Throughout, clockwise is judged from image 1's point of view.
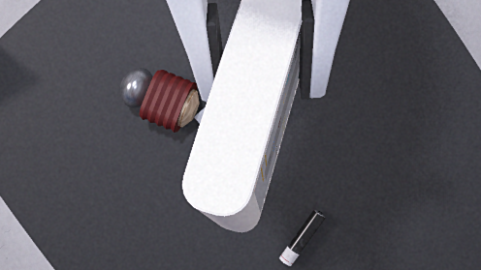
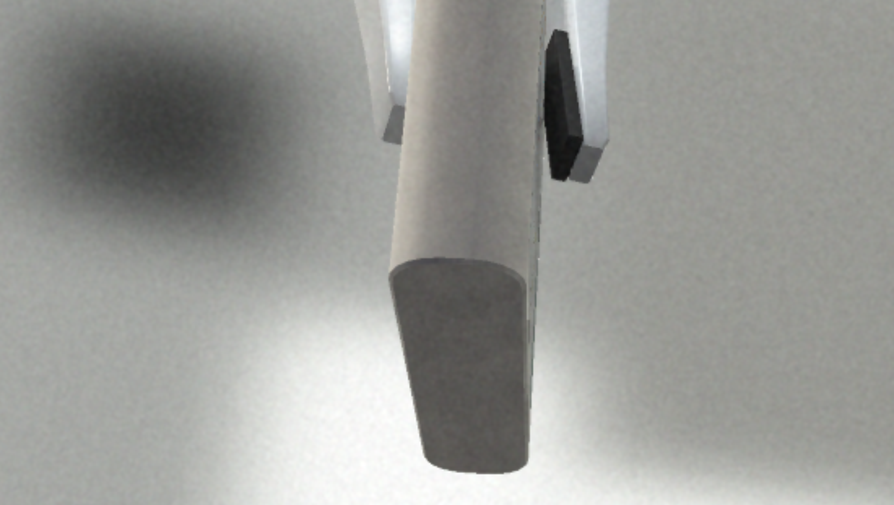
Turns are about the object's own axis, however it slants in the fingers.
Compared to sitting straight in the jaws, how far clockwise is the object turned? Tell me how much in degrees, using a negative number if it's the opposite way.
18

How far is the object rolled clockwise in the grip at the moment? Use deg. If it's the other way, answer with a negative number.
18
